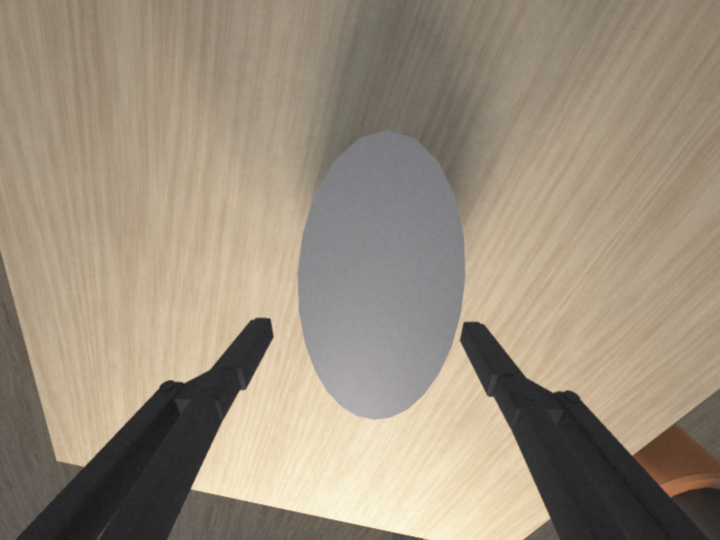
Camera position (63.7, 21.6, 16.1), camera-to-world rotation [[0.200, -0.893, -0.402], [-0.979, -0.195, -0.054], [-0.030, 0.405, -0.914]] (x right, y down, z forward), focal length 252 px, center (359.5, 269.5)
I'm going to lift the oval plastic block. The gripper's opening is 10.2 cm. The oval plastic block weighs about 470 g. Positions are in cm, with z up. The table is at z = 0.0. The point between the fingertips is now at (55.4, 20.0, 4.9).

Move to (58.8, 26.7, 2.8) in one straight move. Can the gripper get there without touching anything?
No.

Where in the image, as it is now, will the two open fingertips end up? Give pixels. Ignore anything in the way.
(169, 233) and (352, 235)

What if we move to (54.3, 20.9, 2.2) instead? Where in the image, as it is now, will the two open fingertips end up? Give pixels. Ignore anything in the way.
(270, 313) and (426, 316)

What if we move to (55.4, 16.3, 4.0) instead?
(339, 329) and (516, 333)

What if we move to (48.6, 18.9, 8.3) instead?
(262, 471) and (454, 478)

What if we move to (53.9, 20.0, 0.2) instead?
(293, 305) and (432, 308)
